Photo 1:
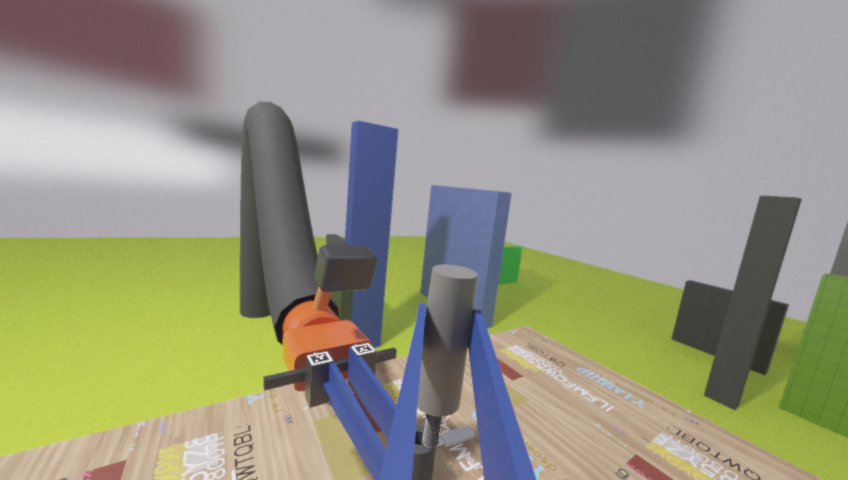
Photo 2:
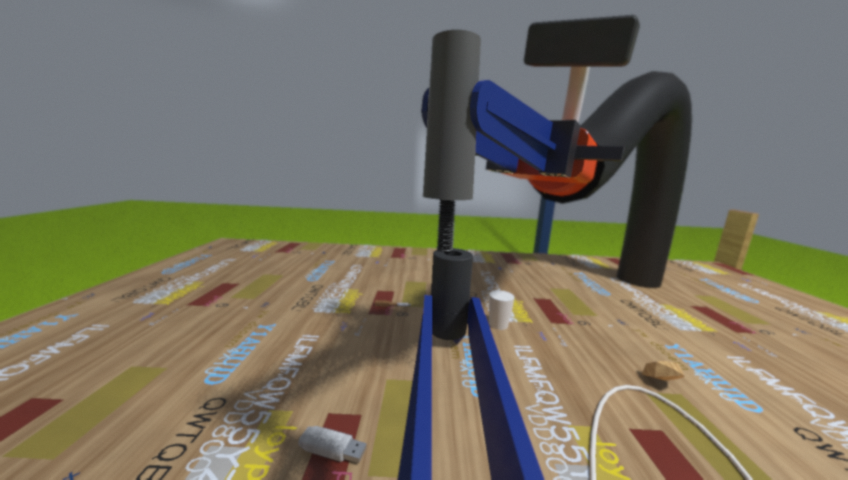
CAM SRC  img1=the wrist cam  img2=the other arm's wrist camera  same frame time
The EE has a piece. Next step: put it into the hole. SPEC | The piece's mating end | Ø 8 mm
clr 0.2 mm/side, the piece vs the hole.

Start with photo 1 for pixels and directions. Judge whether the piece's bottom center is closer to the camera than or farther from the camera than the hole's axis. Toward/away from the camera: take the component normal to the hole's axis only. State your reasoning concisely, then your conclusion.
Photo 1: bottom at (430, 442), hole at (418, 437)
Photo 2: bottom at (444, 249), hole at (453, 253)
Let g be the gap along the axis, d the offset away from photo 1's camera, and s the offset to the right in photo 1
s ≈ 5.8 mm
In photo 1 it looks -1.0 mm out along the axis: 0.74 g + 0.67 d - 0.01 s = -1.0
In photo 2 it looks 1.6 mm out along the axis: 0.96 g - 0.24 d + 0.16 s = 1.6
Solving: g = 0.3 mm, d = -1.7 mm
Final answer: closer
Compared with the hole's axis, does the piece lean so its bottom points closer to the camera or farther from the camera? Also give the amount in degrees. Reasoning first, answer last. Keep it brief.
Bottom at (430, 442)
50 mm back along its center line: (443, 348)
If it were straight, that would be at (441, 347)
The difference has a component of 1.0 px closer to the camera
At about 1.1 px/mm, that's 1.0 / 1.1 = 0.9 mm
Its top leans asin(0.9 / 50) = 1° that way, so its bottom points farther from the camera
Final answer: farther, 1°
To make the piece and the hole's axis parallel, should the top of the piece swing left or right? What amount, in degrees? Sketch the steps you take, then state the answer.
Bottom at (430, 442)
50 mm back along its center line: (443, 348)
If it were straight, that would be at (441, 347)
The difference has a component of 2.4 px right
At about 2.19 px/mm, that's 2.4 / 2.19 = 1.1 mm
Its top leans asin(1.1 / 50) = 1° that way, so its bottom points left
Final answer: left, 1°
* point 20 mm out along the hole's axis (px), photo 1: (422, 401)
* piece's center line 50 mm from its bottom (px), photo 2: (451, 136)
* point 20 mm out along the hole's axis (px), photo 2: (456, 209)
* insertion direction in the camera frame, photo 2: [-0.04, 0.97, 0.25]
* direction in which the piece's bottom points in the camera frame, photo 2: [-0.04, 0.97, 0.23]
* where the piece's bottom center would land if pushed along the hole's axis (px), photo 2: (444, 249)
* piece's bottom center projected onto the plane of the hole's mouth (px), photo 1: (430, 442)
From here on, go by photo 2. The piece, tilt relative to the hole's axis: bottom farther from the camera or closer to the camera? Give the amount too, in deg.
closer, 2°
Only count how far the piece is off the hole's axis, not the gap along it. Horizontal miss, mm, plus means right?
-3.9 mm
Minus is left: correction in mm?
3.9 mm
